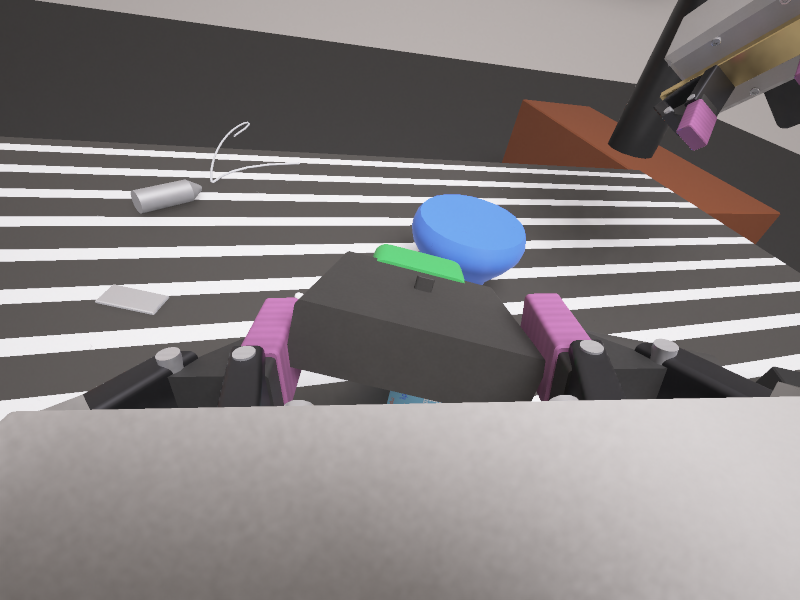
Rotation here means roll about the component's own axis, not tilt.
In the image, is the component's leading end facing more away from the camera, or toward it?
Away

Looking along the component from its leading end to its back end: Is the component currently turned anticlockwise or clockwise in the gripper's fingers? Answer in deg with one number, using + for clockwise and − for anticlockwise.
-15

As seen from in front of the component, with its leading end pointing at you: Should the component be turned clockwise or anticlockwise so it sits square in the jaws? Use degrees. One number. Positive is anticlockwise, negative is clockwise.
-15
